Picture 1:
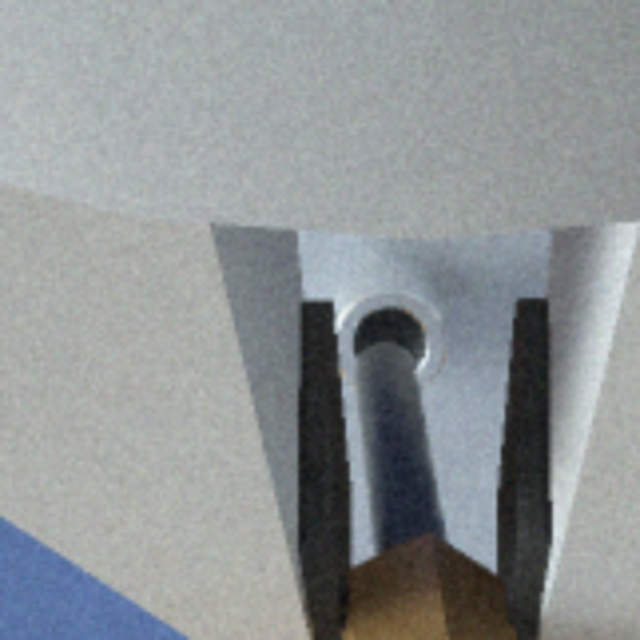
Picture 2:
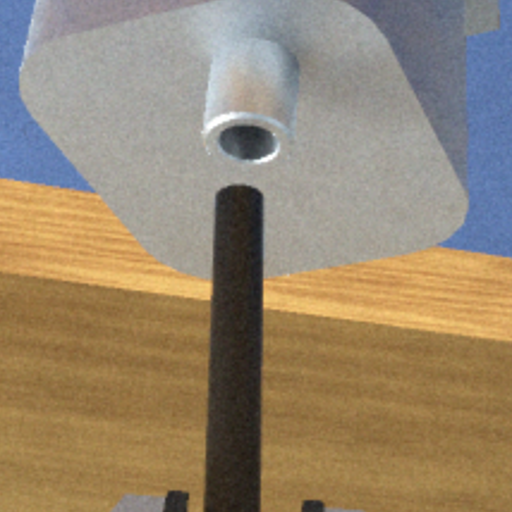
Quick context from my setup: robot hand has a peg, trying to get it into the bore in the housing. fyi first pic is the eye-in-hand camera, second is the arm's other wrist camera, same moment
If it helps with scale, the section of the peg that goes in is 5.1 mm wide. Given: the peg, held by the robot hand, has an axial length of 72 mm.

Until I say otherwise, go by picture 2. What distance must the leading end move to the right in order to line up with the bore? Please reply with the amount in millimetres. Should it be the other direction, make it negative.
0.3

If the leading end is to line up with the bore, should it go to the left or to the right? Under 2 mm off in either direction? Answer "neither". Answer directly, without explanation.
neither

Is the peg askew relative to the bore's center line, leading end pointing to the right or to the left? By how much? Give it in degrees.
left, 4°

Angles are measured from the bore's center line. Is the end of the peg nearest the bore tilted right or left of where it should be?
left

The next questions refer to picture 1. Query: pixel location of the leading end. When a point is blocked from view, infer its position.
(384, 372)

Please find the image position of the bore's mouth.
(389, 345)

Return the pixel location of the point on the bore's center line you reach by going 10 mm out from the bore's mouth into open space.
(388, 383)

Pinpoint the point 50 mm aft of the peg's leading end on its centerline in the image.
(422, 619)

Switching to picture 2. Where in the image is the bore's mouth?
(248, 144)

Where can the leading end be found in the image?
(239, 199)

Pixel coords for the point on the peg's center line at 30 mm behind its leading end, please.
(233, 467)

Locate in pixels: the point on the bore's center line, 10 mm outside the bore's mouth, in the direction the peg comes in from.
(240, 221)

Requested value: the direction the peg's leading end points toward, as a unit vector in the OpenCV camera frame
[-0.02, -0.80, 0.61]

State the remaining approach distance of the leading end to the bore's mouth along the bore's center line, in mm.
7.2 mm

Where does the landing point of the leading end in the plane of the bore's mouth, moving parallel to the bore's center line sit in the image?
(245, 144)

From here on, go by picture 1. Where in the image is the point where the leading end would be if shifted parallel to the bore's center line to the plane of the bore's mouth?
(386, 345)
